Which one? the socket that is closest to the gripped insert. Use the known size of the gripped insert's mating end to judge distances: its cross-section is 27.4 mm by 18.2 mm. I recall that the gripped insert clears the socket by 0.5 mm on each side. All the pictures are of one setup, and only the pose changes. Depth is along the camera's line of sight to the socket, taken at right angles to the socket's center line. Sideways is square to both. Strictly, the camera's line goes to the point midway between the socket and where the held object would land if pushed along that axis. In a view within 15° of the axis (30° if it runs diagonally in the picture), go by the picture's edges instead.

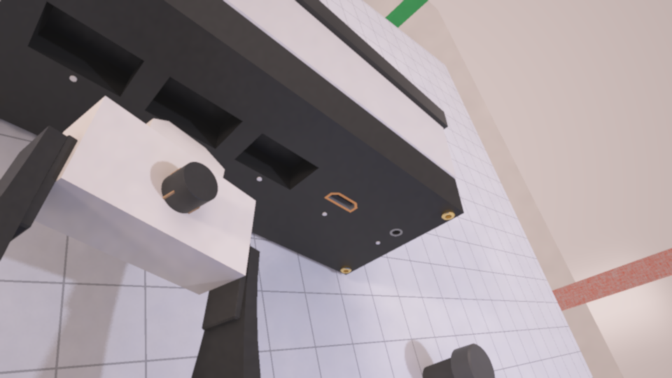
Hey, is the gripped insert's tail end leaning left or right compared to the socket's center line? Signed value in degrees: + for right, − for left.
0
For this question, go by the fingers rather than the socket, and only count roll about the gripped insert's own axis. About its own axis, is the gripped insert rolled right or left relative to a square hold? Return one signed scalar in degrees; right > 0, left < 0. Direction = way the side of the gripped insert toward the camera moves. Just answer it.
0
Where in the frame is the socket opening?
[194, 115]

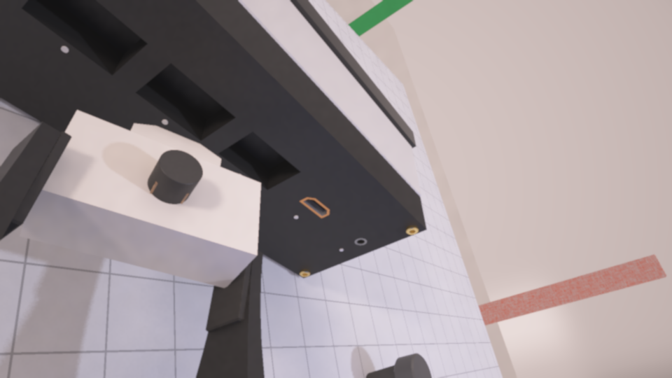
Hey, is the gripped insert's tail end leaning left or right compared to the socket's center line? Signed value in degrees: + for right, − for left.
+2
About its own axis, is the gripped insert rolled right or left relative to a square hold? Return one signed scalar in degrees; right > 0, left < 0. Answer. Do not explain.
-18
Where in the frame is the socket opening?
[187, 105]

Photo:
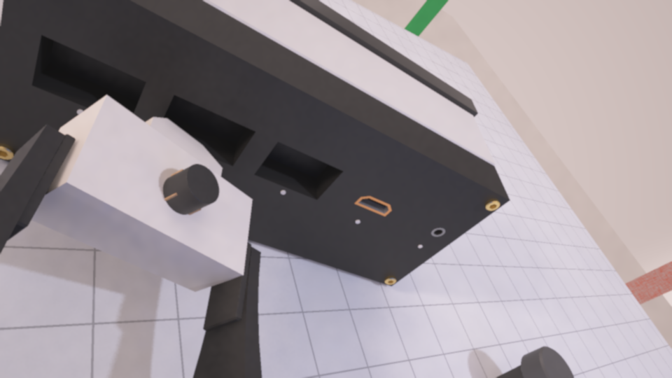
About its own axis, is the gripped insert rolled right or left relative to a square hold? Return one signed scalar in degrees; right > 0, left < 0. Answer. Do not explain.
+3
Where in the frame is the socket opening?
[205, 133]
